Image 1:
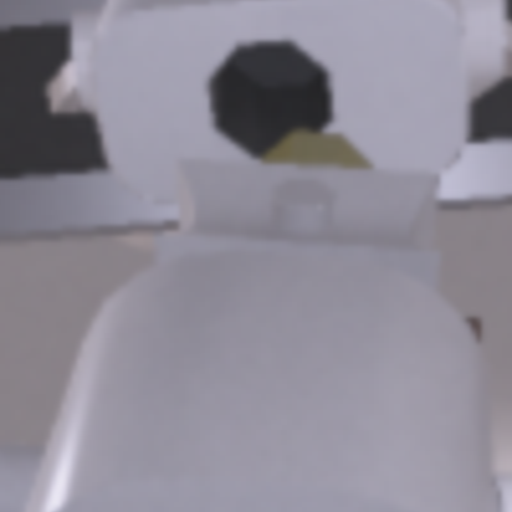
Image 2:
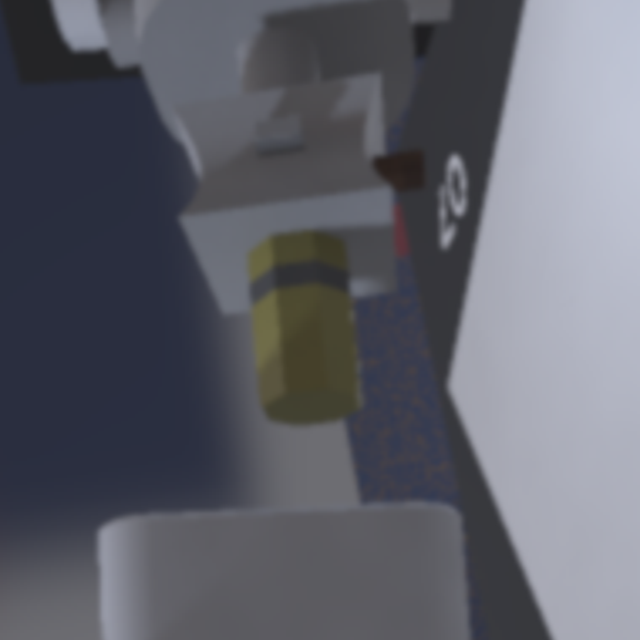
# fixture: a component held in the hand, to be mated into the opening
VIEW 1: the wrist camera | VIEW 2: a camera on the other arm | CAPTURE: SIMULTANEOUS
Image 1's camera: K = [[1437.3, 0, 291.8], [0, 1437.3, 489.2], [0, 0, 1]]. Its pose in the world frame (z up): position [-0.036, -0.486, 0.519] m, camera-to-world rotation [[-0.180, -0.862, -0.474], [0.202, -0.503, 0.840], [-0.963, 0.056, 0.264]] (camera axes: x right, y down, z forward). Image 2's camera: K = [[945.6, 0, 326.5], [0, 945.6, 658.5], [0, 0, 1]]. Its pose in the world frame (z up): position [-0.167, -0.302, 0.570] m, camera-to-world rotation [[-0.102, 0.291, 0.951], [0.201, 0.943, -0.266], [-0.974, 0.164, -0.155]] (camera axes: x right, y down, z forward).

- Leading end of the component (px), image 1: (316, 182)
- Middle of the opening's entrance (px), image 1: (270, 100)
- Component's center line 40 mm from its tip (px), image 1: (282, 442)
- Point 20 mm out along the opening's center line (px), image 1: (259, 196)
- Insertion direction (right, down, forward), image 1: [0.04, -0.64, 0.76]
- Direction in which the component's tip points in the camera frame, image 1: [0.08, -0.65, 0.76]
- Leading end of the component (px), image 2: (312, 408)
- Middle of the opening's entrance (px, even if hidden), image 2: (274, 533)
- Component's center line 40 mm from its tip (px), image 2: (281, 69)
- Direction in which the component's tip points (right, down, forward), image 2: [0.09, 0.99, -0.10]
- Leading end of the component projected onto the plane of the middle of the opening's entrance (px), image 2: (318, 525)
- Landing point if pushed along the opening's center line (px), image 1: (320, 120)
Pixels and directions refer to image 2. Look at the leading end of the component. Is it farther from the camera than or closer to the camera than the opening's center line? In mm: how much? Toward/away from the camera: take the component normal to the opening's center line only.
Closer, 3 mm
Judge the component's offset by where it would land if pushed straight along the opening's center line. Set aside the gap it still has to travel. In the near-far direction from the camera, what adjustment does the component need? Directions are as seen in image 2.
Move it farther from the camera.
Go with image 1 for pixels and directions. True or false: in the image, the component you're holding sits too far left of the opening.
False
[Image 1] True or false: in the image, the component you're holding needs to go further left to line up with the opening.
True
